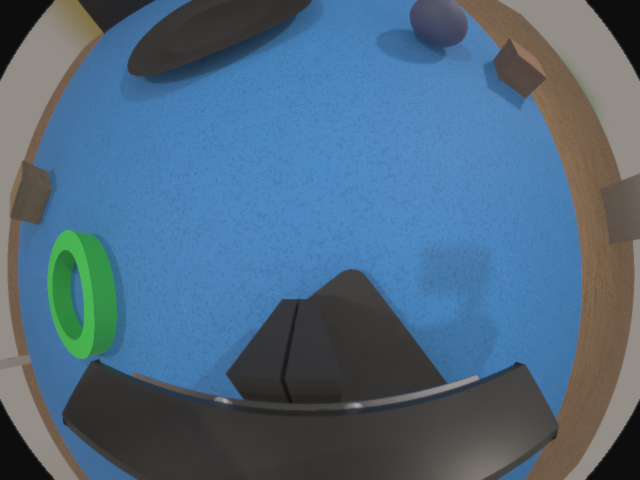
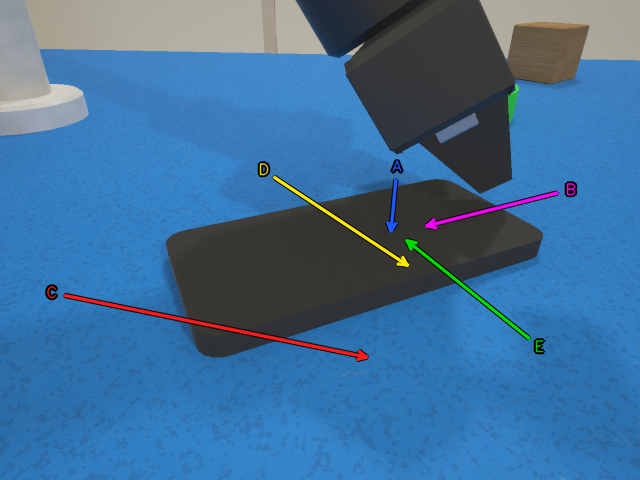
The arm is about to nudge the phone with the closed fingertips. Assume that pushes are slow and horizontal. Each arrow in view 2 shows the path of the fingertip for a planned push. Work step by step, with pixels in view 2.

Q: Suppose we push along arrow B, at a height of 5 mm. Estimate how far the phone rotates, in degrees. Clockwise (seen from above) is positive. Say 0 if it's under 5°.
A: Center of mass: (356, 244)
Path: (556, 193) to (427, 225)
The line of the push goes through the center of mass.
That leaves almost no lever to turn it.
Answer: 0
